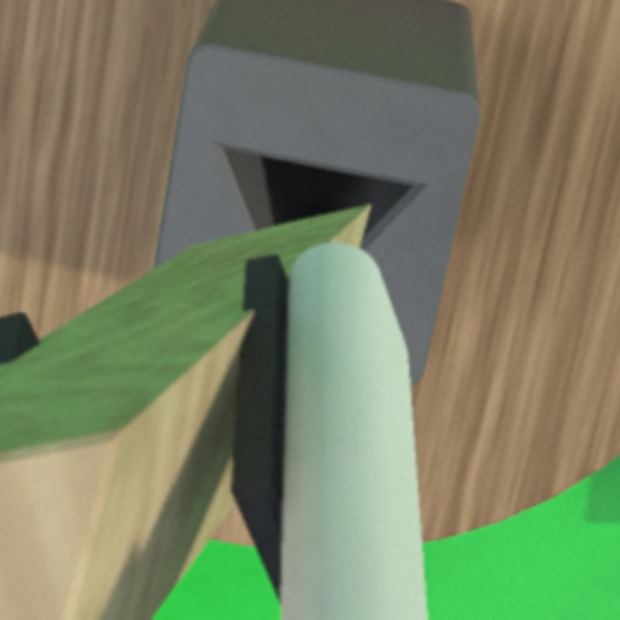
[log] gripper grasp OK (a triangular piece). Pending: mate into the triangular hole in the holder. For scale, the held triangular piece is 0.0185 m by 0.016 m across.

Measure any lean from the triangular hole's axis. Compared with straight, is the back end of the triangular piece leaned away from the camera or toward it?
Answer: Toward the camera
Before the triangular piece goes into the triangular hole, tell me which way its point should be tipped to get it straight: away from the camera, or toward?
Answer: Toward
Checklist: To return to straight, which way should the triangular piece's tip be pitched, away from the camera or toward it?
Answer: The tip should be pitched 15° toward the camera.
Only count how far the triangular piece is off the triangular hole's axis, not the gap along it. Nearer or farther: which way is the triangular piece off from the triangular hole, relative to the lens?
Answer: Nearer
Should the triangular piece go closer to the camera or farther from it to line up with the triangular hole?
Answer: Farther
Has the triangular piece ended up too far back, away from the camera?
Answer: No
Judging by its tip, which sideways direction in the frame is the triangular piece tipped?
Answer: Right
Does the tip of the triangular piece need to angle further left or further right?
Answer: Further left
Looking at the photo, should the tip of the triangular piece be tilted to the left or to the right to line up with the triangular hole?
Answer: To the left.
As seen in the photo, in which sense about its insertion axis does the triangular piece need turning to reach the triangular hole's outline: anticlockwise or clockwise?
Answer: clockwise
